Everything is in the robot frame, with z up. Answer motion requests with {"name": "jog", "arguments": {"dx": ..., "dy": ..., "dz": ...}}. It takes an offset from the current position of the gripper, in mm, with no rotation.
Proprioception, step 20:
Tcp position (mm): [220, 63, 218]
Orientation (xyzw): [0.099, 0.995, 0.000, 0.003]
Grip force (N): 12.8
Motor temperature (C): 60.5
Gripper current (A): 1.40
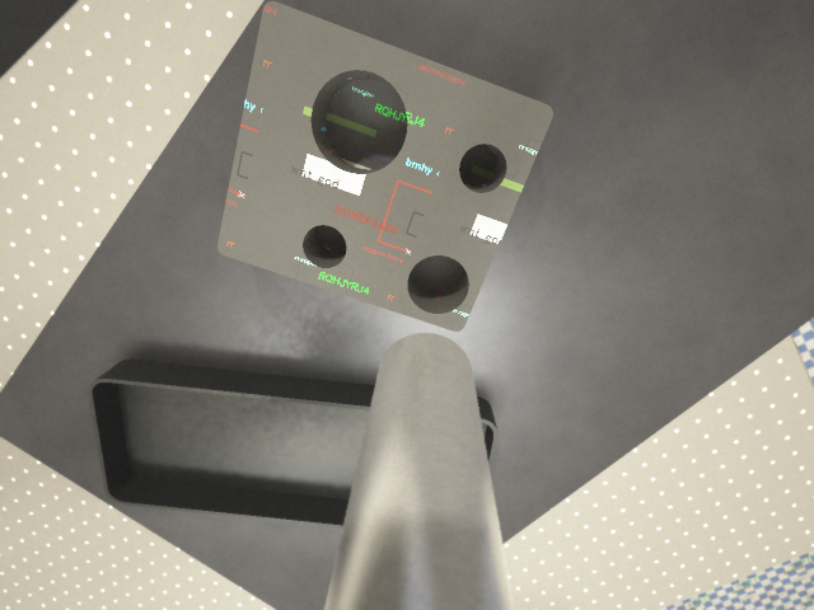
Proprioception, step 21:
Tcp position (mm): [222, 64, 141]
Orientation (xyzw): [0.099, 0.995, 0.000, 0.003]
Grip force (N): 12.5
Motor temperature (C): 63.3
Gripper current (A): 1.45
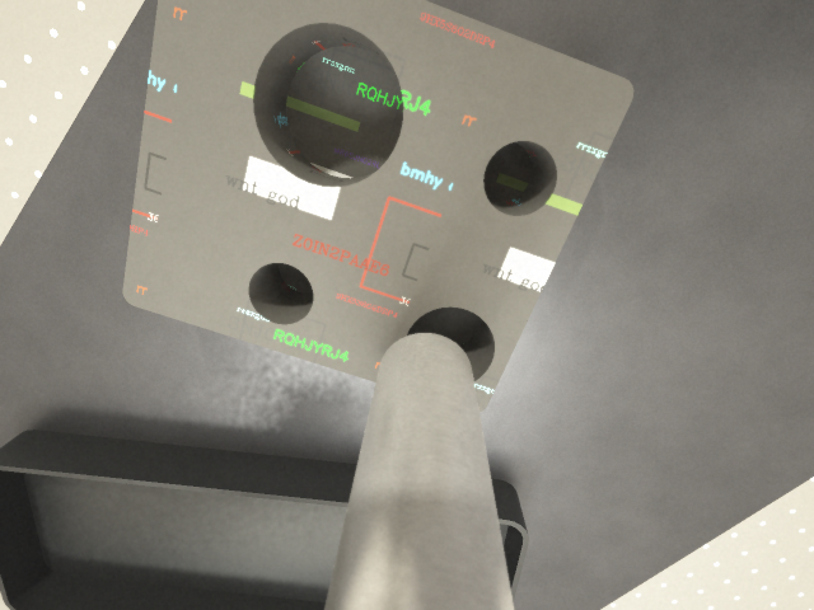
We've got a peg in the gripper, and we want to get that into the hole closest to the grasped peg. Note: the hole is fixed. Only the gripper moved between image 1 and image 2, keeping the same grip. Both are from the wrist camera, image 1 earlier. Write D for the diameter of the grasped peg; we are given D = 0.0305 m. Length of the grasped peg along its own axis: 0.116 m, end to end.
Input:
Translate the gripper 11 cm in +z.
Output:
{"name": "jog", "arguments": {"dx": 0, "dy": 0, "dz": 110}}

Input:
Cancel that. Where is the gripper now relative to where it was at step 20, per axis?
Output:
[2, 1, -77]
